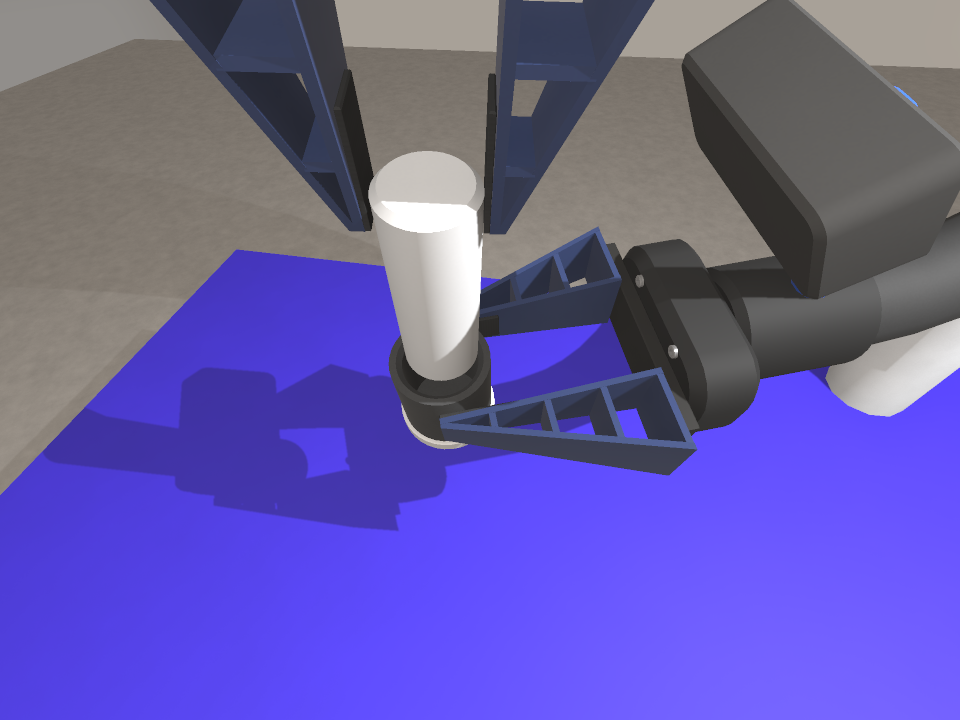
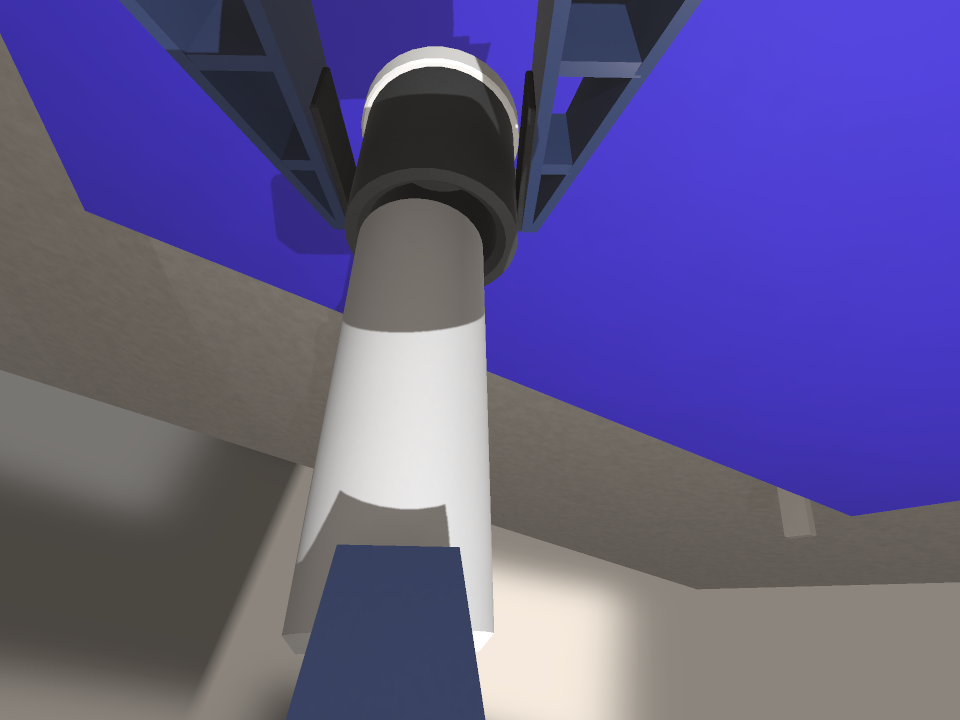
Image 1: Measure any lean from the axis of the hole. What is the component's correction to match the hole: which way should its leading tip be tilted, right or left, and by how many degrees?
Right, 3 degrees
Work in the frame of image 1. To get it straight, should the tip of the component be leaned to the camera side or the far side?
Lean it 2° to the camera side.
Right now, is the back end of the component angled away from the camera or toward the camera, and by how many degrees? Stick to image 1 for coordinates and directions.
Toward the camera, 2 degrees
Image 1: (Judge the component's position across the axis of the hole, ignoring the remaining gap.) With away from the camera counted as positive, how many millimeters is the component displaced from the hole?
2.1 mm
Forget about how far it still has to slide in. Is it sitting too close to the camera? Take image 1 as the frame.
No
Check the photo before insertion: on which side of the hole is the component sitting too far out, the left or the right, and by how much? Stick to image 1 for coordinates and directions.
The right, 1.4 mm
